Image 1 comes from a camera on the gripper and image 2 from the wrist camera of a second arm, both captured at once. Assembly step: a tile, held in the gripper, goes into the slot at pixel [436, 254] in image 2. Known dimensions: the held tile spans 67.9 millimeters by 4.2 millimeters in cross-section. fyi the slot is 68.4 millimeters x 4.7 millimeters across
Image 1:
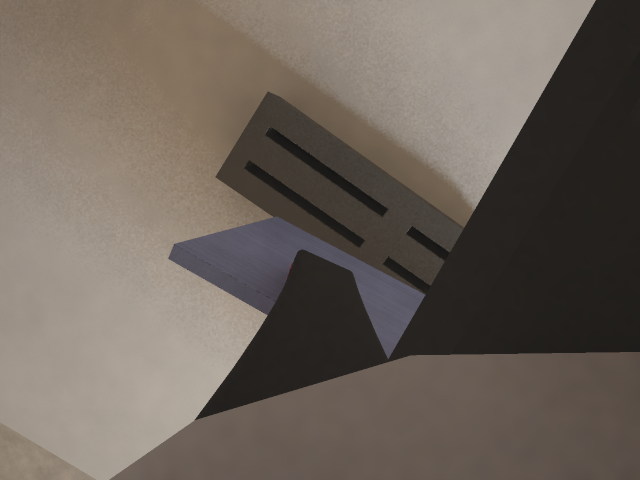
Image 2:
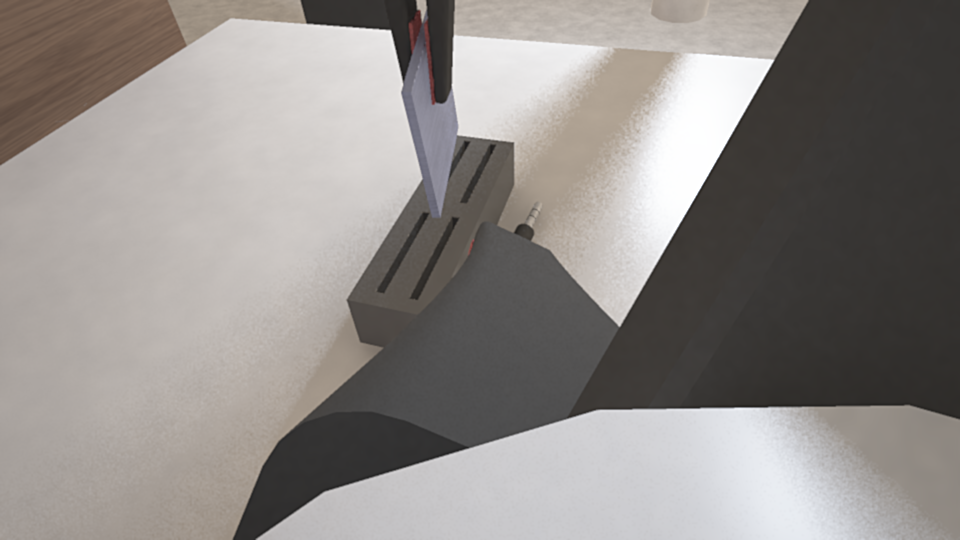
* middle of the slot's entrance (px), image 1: (304, 204)
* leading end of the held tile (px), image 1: (347, 259)
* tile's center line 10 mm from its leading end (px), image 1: (342, 263)
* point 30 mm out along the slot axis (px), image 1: (296, 216)
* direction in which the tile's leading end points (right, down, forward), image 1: [0.23, -0.14, 0.96]
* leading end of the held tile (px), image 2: (446, 169)
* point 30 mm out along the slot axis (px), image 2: (430, 213)
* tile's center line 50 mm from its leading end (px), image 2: (431, 93)
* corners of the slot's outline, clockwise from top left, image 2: (451, 216), (459, 217), (417, 299), (409, 298)
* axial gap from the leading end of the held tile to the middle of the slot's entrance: 39.7 mm
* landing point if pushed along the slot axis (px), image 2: (452, 225)
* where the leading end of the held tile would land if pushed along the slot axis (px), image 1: (348, 236)

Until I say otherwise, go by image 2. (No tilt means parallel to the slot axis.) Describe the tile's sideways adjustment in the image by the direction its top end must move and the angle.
Right, 4°

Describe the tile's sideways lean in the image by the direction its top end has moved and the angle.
Left, 4°

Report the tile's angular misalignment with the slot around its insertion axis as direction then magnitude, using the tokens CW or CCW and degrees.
CCW 10

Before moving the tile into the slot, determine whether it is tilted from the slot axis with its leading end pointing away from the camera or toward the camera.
away

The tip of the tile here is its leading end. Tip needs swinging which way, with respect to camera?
Toward the camera.

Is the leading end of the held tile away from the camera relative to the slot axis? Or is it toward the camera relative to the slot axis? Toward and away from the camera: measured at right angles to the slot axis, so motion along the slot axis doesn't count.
away

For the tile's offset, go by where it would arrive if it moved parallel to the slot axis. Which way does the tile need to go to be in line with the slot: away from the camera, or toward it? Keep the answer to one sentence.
It needs to go toward the camera.

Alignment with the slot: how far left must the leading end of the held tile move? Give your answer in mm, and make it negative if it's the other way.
11.2

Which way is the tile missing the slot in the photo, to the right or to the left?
It's missing it to the right.

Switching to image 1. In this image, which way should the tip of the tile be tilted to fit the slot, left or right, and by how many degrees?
Left, 9 degrees

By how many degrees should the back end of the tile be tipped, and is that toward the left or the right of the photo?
9°, toward the right.

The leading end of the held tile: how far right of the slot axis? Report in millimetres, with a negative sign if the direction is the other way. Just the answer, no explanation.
21.6

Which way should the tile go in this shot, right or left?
It should go left.
